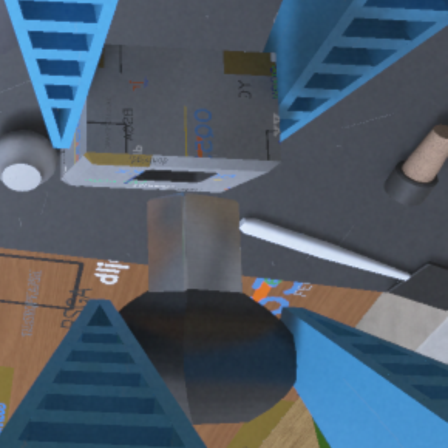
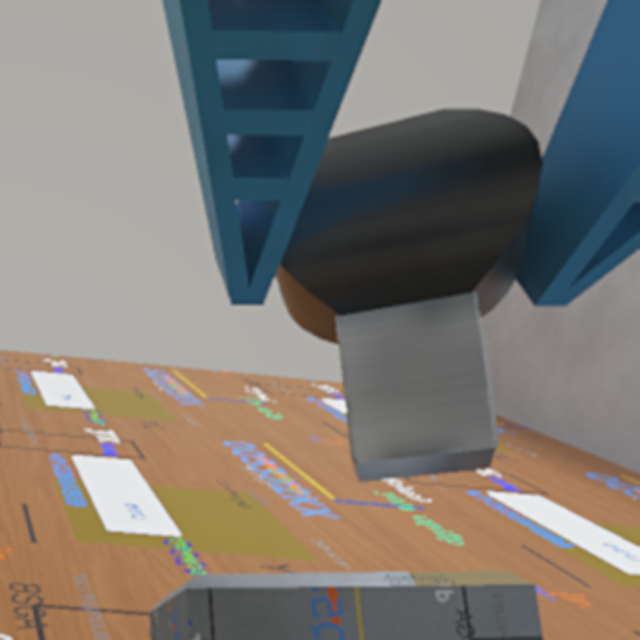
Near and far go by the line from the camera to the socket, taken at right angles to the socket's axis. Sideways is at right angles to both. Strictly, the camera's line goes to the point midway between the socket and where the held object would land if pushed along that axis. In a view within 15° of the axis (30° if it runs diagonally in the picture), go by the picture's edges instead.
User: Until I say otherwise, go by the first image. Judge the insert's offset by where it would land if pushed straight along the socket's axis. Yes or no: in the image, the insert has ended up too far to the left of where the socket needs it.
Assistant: No

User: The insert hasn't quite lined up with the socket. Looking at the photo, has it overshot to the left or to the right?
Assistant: It has overshot to the right.

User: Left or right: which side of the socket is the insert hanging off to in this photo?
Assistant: right

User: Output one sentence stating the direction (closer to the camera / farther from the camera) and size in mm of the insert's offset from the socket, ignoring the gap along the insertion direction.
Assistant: The insert is 27.1 mm closer to the camera.
